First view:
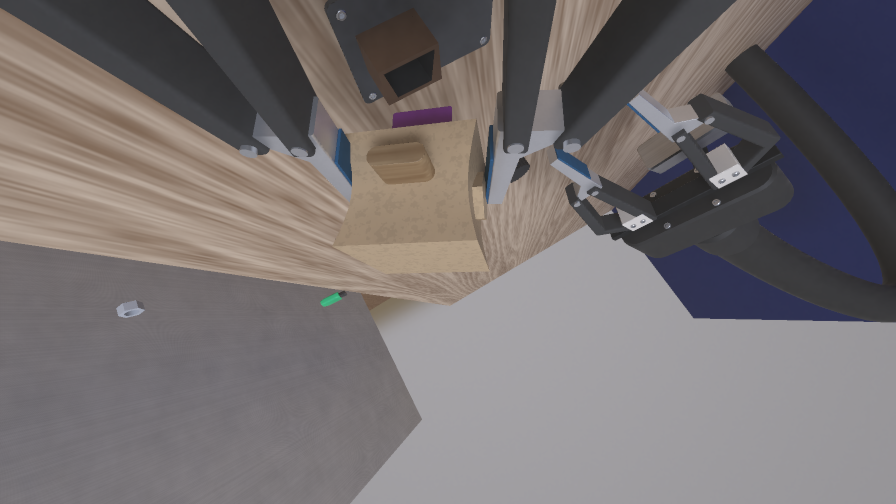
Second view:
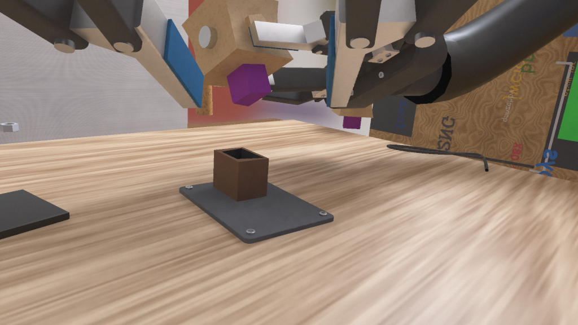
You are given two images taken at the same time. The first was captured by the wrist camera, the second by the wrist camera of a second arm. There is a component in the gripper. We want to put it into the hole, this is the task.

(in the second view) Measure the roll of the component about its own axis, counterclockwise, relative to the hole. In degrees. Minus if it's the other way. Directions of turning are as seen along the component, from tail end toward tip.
8
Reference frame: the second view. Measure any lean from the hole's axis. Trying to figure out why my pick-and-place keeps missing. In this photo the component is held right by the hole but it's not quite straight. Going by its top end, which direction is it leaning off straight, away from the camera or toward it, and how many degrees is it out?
Away from the camera, 26°
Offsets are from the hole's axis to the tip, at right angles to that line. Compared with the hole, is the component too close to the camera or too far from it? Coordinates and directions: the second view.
Too far
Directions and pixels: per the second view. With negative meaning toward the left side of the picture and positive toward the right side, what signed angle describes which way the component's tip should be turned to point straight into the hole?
-15°
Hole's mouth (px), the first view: (412, 76)
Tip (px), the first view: (427, 120)
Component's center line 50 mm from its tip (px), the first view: (422, 233)
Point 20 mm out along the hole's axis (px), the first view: (432, 106)
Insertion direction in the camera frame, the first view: [-0.49, -0.84, 0.25]
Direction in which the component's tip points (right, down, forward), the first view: [0.02, -0.97, 0.26]
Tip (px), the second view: (250, 99)
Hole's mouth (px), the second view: (240, 154)
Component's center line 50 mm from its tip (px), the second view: (233, 27)
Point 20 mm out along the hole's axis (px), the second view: (242, 122)
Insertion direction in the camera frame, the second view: [-0.08, 0.96, 0.26]
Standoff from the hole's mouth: 33.1 mm
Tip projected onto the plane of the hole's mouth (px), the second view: (248, 149)
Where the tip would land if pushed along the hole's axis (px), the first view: (392, 66)
